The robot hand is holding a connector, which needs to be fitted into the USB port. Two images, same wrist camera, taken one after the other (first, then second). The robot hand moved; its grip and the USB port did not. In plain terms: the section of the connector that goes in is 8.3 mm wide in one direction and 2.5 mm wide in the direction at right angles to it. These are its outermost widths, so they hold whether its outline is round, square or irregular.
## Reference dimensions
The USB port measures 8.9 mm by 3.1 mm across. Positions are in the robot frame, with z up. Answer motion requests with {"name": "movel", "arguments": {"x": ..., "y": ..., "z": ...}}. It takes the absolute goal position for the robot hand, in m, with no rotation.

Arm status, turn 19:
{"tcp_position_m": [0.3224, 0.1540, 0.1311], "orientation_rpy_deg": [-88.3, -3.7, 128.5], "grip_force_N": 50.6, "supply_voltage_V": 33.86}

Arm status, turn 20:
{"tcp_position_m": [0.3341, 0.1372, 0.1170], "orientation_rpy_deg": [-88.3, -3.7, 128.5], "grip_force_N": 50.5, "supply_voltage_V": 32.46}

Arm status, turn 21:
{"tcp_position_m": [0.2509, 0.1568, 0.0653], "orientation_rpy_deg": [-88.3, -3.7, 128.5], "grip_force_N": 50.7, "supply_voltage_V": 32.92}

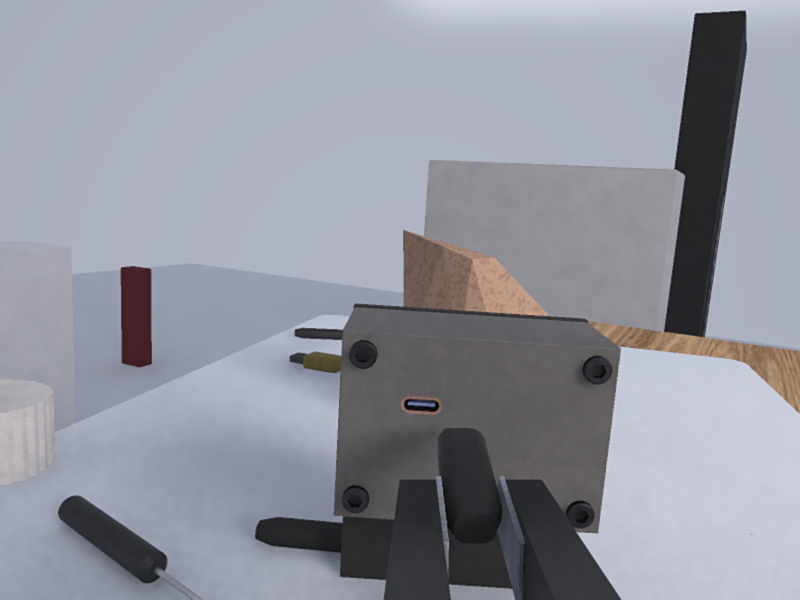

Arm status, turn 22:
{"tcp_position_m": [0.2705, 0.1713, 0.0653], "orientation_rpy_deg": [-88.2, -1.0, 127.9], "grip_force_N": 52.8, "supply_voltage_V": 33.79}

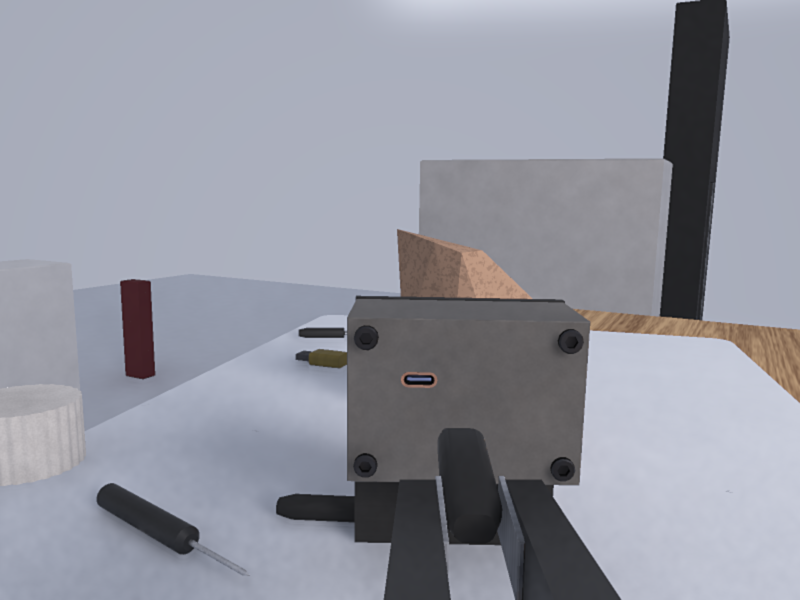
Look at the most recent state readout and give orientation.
[-88.2, -1.0, 127.9]
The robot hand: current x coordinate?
0.2705 m
